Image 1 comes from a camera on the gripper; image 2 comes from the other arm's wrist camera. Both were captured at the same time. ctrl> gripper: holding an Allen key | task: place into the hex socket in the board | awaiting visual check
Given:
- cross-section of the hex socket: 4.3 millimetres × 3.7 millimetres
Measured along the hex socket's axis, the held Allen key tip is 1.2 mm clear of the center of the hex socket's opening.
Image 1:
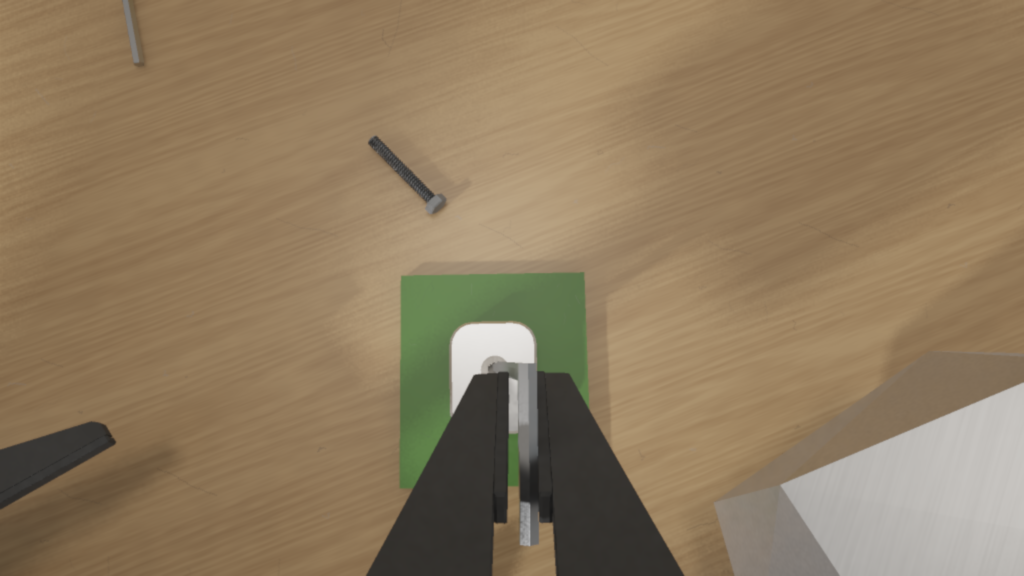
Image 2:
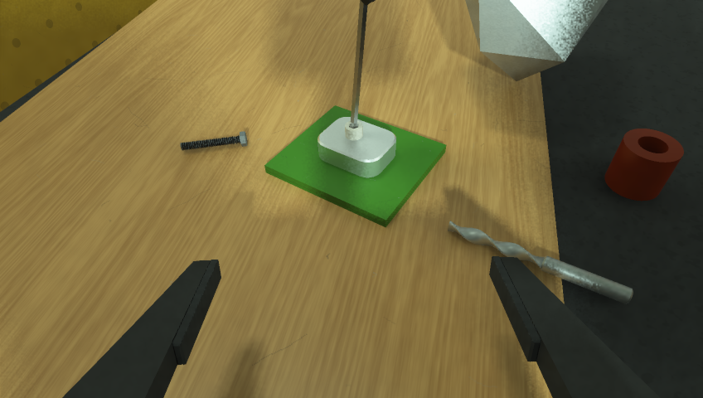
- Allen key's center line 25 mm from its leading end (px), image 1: [504, 368]
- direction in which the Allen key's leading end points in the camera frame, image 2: [-0.06, 0.73, 0.68]
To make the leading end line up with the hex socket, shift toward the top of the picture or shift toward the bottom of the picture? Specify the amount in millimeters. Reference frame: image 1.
0.6 mm down
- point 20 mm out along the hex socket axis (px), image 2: [353, 85]
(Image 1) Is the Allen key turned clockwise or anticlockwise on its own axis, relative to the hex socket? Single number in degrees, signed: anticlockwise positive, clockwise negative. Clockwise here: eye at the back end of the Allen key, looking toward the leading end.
-0.4
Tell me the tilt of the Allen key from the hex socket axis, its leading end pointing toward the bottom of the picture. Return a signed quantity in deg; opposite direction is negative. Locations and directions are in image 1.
-2.7
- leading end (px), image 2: [353, 121]
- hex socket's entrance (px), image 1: [494, 369]
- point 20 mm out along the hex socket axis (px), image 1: [493, 367]
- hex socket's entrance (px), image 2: [353, 125]
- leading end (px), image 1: [498, 367]
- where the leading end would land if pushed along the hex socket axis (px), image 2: [353, 124]
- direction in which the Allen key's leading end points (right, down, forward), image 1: [-0.08, 0.10, 0.99]
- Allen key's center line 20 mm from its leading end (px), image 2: [357, 80]
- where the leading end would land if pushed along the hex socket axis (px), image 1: [498, 367]
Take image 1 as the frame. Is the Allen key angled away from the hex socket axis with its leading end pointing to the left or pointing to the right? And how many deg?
4.5 degrees left
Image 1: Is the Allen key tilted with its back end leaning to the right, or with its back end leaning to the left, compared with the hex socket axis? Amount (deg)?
4.5 degrees right
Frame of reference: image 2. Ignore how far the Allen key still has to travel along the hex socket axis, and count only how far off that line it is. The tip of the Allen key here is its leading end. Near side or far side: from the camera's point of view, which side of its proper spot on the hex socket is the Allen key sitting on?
Far side
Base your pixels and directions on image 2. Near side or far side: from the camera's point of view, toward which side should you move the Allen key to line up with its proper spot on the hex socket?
Near side
